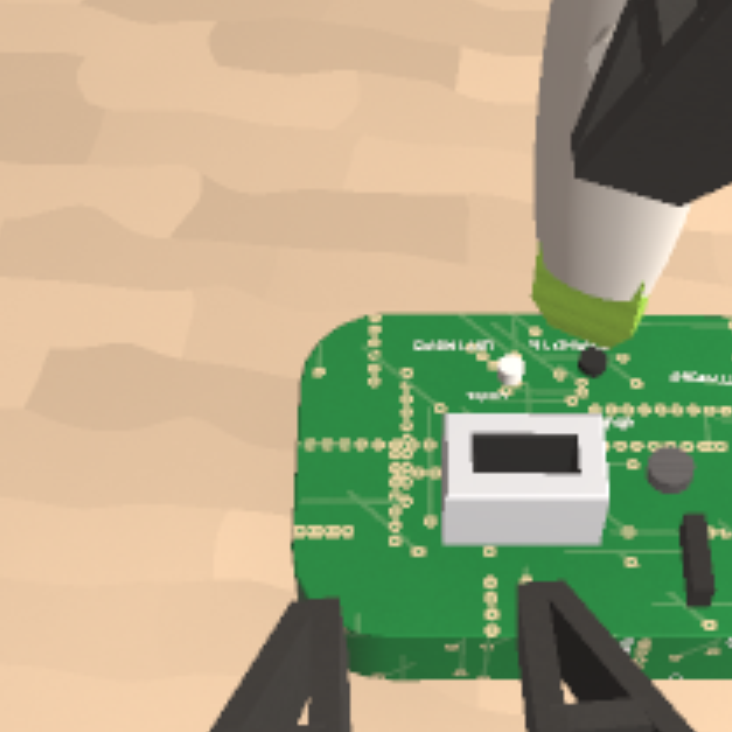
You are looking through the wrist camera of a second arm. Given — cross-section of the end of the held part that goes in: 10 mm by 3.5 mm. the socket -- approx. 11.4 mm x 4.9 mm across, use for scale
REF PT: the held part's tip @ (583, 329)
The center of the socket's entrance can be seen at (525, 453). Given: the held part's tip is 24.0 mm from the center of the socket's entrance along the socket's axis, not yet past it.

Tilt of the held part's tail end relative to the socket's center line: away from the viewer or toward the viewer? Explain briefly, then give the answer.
Bottom at (583, 329)
10 mm back along its center line: (596, 262)
If it were straight, that would be at (595, 257)
The difference has a component of 4.9 px toward the viewer
At about 8.43 px/mm, that's 4.9 / 8.43 = 0.6 mm
Its tail end leans asin(0.6 / 10) = 3° that way, so its bottom points away from the viewer
Answer: Toward

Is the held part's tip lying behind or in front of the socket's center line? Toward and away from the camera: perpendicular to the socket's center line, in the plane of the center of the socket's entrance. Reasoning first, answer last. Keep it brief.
Bottom at (583, 329), socket at (525, 453)
Gap along the axis ≈ 24.0 mm
Pushed straight in, it lands at (558, 471)
Its miss has a component of 13.2 px toward the viewer
Scale that way ≈ 7.53 px/mm
Offset = 13.2 / 7.53 = 1.8 mm
Answer: In front

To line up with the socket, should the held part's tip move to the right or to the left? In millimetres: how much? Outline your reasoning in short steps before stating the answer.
Bottom at (583, 329), socket at (525, 453)
Gap along the axis ≈ 24.0 mm
Pushed straight in, it lands at (558, 471)
Its miss has a component of 35.7 px to the right
Scale that way ≈ 9.16 px/mm
Offset = 35.7 / 9.16 = 3.9 mm
Answer: 3.9 mm left

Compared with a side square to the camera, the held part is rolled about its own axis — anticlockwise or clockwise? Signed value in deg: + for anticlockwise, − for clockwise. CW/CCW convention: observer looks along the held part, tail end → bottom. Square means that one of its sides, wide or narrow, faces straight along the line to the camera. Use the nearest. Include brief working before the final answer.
Across its bottom, its midline runs from (554, 318) to (612, 341)
Square to the camera, that would run from (552, 324) to (614, 335)
So it's rolled about 14° clockwise
Answer: -14

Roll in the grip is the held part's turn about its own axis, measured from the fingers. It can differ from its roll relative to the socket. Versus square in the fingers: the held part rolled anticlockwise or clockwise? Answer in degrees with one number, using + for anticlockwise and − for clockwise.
-26

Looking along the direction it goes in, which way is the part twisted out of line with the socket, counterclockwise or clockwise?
It's twisted 26° clockwise out of line.

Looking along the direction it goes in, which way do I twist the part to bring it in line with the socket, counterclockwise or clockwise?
Twist it 26° counterclockwise.
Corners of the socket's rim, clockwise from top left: (473, 434), (575, 435), (578, 472), (474, 471)
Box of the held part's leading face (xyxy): [549, 310, 616, 349]
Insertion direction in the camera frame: [-0.04, 0.53, 0.85]
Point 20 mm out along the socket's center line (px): (541, 336)
